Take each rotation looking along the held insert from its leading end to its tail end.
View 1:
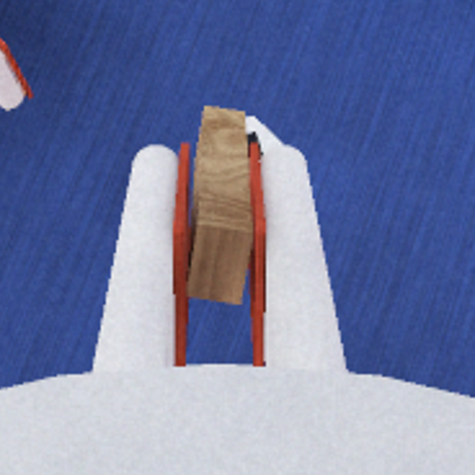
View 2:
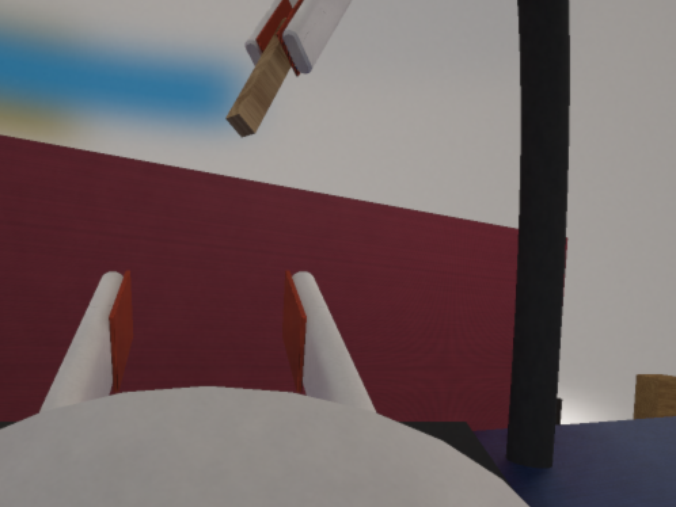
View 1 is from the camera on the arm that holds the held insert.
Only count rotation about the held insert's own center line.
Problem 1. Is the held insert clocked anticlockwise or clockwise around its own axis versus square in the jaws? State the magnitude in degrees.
9° anticlockwise
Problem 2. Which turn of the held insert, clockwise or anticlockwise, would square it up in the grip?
clockwise
